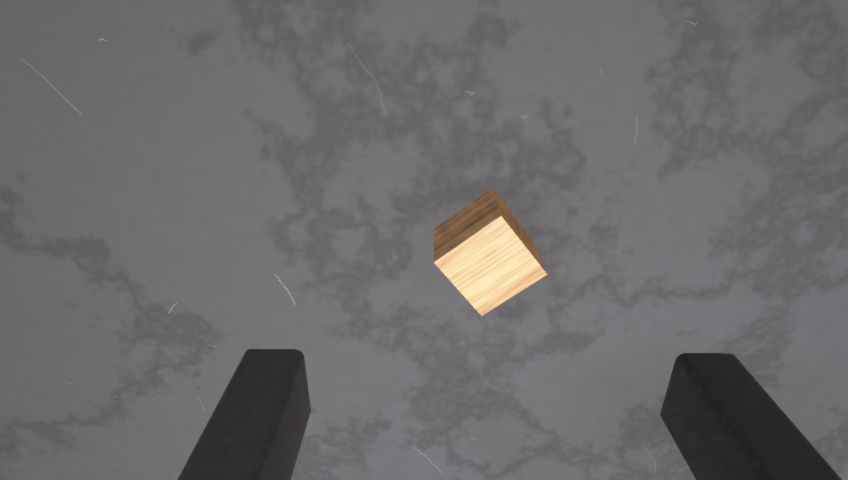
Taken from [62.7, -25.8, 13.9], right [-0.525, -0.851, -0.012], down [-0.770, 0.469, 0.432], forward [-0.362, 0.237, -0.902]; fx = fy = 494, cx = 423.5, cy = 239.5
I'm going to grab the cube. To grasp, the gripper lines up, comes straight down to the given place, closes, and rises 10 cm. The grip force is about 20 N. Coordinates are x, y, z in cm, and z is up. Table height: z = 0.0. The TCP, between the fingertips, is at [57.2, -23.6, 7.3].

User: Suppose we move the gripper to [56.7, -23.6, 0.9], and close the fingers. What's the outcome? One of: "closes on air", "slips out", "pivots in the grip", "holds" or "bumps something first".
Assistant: holds

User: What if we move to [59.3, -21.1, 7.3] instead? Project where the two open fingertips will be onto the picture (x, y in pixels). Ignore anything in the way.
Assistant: [117, 359] and [481, 362]

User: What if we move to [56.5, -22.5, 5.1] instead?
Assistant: [312, 353] and [588, 355]

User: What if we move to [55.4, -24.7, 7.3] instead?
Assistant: [421, 422] and [764, 426]

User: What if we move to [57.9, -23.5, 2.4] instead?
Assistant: [332, 233] and [570, 235]
